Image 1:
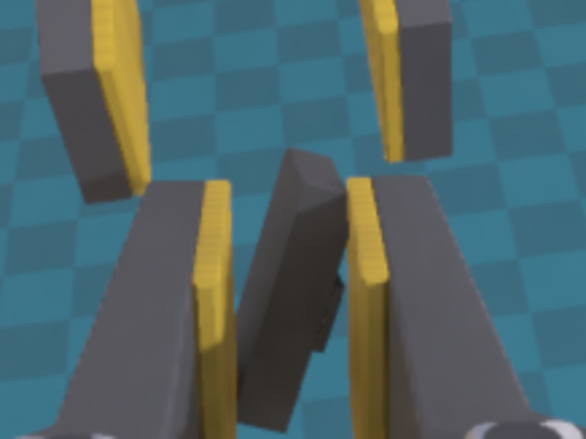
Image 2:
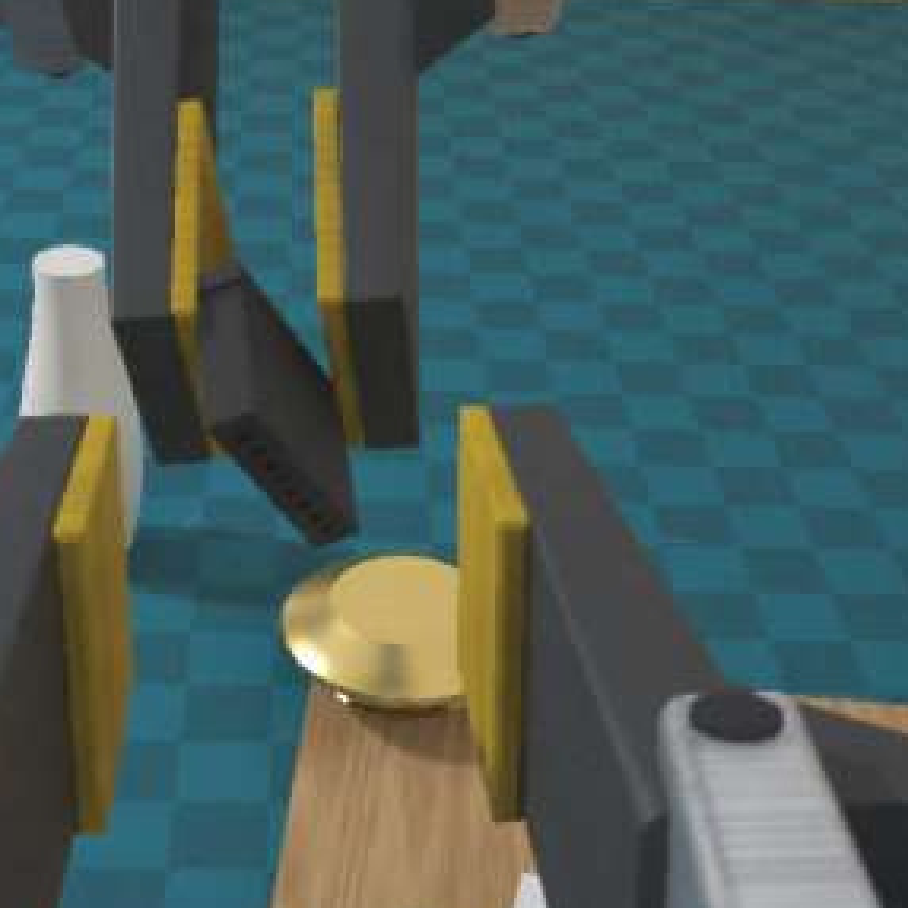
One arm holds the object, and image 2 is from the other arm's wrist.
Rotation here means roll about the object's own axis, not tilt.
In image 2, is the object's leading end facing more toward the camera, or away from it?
toward
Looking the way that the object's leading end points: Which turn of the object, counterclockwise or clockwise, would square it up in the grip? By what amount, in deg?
18 degrees counterclockwise
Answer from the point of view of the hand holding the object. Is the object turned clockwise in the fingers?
yes
